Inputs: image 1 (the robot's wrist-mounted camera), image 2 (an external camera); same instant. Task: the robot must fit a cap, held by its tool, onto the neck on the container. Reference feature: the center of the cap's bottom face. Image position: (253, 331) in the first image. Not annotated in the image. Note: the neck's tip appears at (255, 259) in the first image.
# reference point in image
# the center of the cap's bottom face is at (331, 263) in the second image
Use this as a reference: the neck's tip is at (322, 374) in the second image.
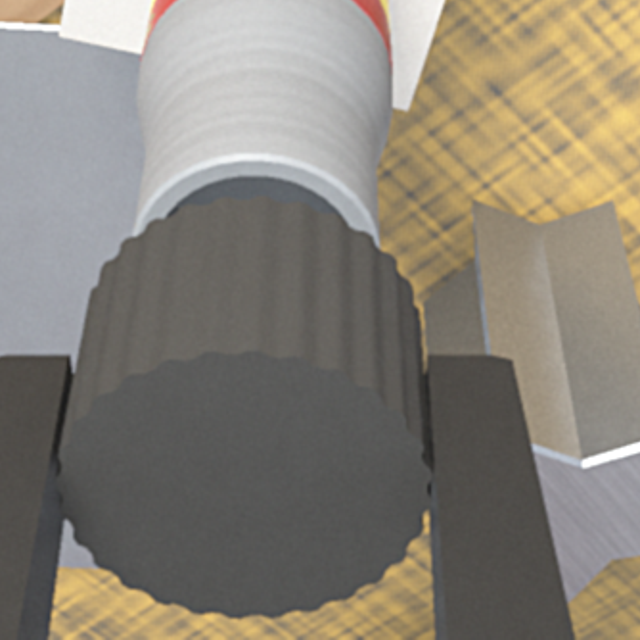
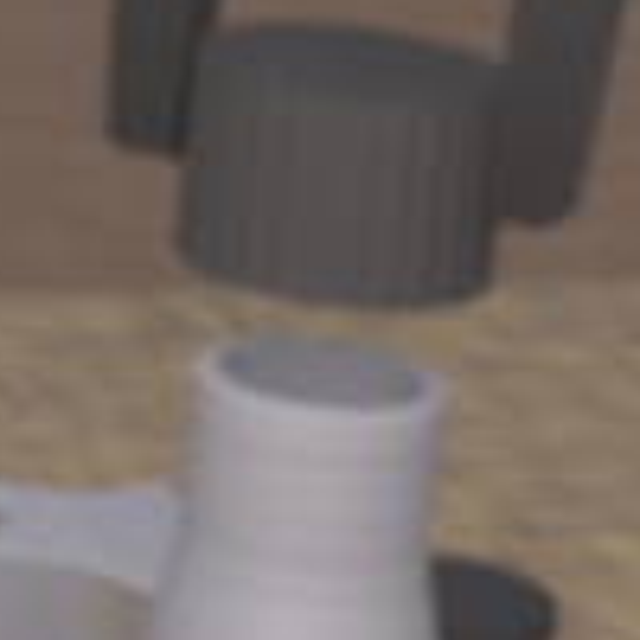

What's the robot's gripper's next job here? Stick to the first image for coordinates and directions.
It's lined up and straight, so slide it straight on.
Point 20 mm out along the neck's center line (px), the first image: (246, 410)
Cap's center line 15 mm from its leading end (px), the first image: (246, 457)
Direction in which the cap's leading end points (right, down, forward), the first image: [0.00, -0.55, 0.84]
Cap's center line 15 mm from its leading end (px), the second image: (350, 103)
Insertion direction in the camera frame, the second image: [-0.10, 0.99, 0.13]
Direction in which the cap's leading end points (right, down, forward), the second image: [-0.10, 0.99, 0.13]
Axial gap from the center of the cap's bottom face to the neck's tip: 10 mm
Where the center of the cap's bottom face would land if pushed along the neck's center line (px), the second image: (319, 374)
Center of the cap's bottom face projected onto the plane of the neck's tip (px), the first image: (258, 257)
